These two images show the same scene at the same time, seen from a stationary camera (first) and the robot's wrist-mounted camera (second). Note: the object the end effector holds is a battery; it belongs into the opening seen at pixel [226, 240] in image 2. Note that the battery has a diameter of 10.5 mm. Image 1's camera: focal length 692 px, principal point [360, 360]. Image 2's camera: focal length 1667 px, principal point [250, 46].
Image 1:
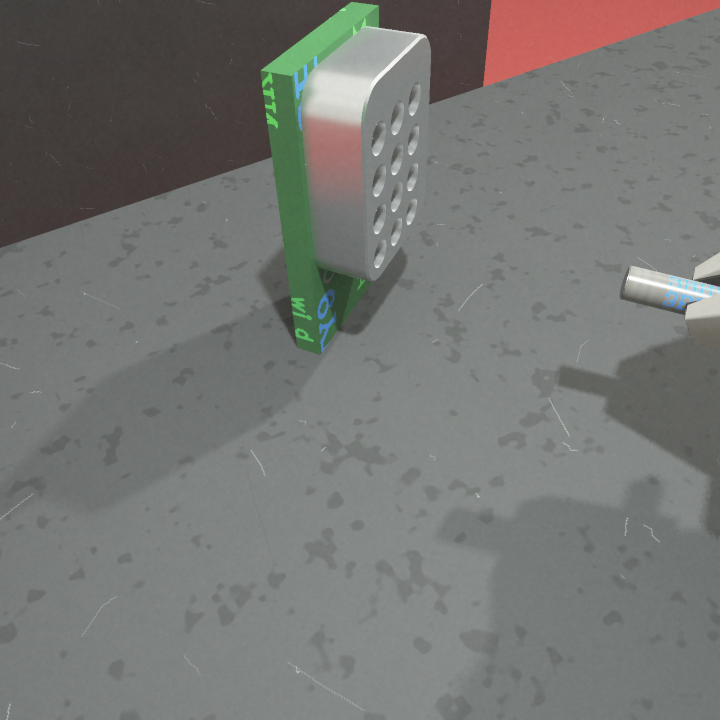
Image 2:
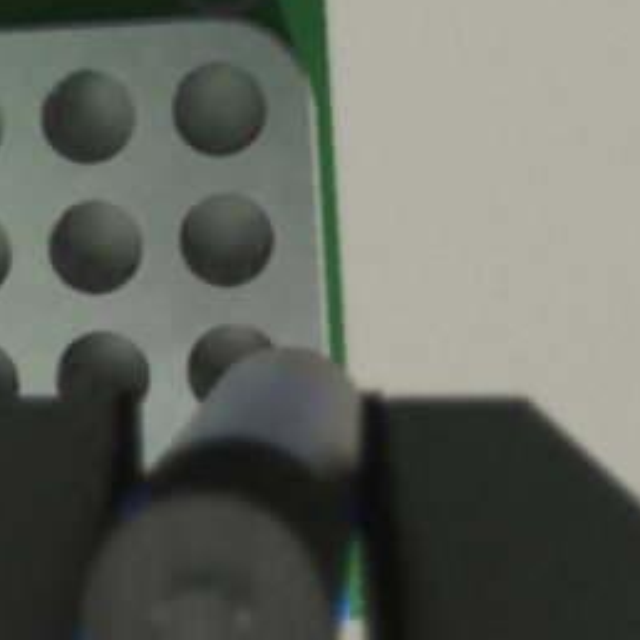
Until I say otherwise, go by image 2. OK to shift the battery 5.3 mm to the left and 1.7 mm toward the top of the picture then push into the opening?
Not yet. Tilt the battery's rear end 5 deg to the right and 4 deg toward the bottom of the picture, pivoting on its tip. Then make that move, and push it straight in.

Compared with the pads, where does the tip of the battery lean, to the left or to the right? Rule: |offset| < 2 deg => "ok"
Right
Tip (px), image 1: [624, 282]
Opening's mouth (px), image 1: [379, 218]
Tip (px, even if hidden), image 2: [288, 426]
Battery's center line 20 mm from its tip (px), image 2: [260, 490]
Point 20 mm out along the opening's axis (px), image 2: [223, 264]
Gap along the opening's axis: 83.9 mm
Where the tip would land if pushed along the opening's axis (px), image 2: [272, 254]
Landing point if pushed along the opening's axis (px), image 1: [373, 221]
